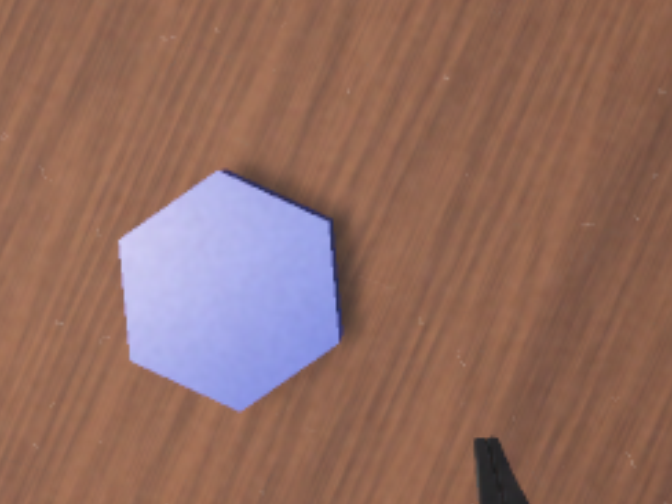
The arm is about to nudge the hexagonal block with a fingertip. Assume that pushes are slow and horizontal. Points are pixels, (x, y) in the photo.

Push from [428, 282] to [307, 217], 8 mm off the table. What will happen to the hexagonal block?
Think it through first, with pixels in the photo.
In the photo, it goes mostly left.
The center of mass is at [233, 288].
The push's line passes above the center of mass.
Pushing left, above the center of mass, turns it counterclockwise.
Answer: It slides, and turns counterclockwise by about 10° (seen from above).
